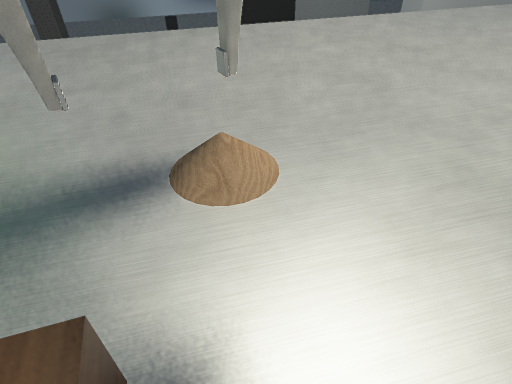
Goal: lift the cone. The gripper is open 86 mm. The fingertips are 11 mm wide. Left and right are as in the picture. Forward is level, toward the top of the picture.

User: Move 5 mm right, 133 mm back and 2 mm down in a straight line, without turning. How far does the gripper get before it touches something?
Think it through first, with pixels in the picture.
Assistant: Path of the gripper's tip: (151, 89) to (39, 299)
Height above the table: 62 mm to 61 mm
Nothing is in the way.
Answer: All the way
